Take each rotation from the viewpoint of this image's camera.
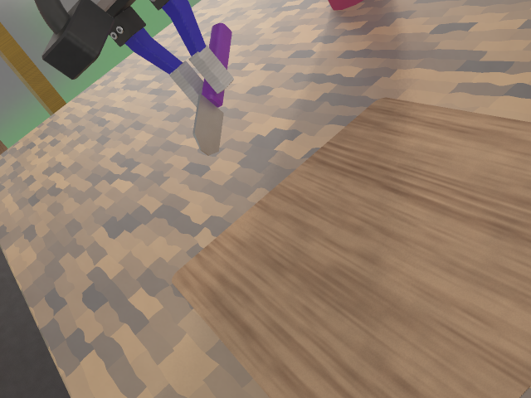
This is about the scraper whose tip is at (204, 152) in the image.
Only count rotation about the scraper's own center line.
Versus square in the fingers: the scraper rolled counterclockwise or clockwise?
clockwise
